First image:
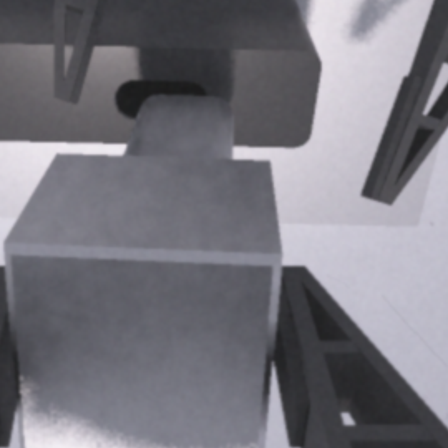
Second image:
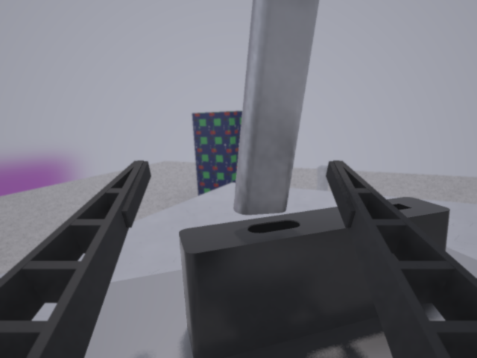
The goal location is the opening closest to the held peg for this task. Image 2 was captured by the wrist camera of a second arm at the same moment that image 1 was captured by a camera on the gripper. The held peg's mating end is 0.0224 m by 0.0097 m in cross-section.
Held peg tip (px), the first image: [185, 115]
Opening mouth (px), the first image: [161, 100]
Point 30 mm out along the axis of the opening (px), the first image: [162, 158]
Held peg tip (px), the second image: [260, 208]
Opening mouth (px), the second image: [274, 226]
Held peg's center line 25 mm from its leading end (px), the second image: [267, 148]
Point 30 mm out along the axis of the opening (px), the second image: [272, 154]
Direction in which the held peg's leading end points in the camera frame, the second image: [-0.09, 0.94, 0.34]
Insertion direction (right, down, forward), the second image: [0.05, 0.98, 0.21]
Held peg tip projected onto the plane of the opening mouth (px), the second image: [260, 228]
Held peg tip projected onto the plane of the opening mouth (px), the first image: [184, 101]

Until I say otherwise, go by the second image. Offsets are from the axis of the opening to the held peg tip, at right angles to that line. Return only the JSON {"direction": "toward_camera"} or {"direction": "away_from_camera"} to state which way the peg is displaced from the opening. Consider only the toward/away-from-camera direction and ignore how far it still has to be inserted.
{"direction": "toward_camera"}

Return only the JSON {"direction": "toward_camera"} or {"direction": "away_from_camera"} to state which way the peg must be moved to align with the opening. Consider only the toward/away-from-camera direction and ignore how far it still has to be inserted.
{"direction": "away_from_camera"}

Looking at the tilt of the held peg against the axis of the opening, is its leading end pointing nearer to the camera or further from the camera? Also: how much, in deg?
7° further

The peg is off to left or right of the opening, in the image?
Left

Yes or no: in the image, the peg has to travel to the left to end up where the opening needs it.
No

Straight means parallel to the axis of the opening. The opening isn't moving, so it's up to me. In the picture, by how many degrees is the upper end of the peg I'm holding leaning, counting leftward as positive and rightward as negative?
-8°

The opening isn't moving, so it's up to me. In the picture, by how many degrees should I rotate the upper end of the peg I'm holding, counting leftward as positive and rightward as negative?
8°

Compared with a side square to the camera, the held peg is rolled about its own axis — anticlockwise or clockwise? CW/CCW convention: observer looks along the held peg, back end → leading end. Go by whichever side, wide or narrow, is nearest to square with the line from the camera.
Anticlockwise
